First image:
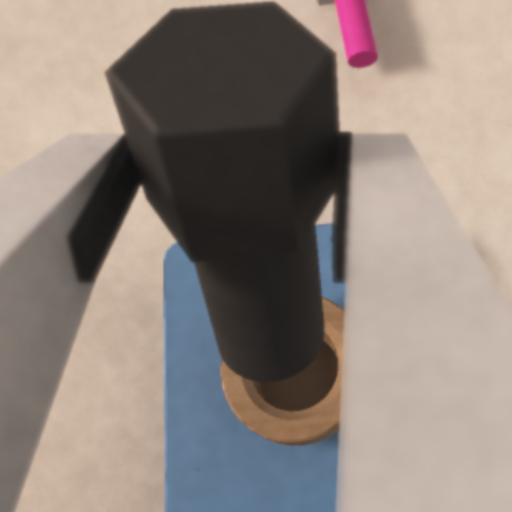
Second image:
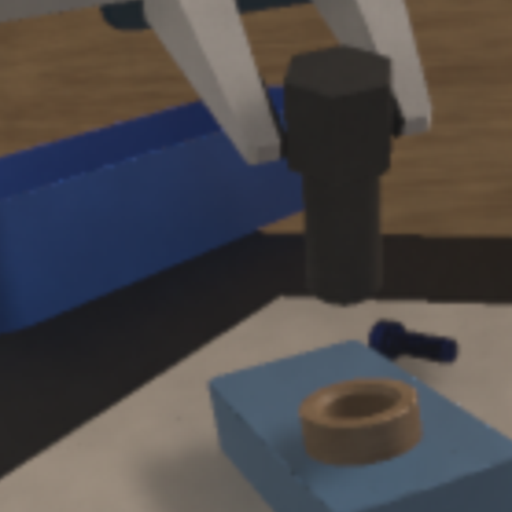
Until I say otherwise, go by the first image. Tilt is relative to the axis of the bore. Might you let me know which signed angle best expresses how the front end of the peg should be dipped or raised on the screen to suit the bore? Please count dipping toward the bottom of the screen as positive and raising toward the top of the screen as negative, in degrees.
-20.2°

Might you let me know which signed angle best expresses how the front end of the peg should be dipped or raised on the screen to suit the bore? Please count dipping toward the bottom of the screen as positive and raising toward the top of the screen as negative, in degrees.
-20.2°

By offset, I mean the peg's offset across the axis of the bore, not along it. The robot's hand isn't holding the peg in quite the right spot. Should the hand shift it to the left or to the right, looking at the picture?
It should shift it to the right.

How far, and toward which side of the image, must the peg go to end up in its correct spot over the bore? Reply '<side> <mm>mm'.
right 1mm
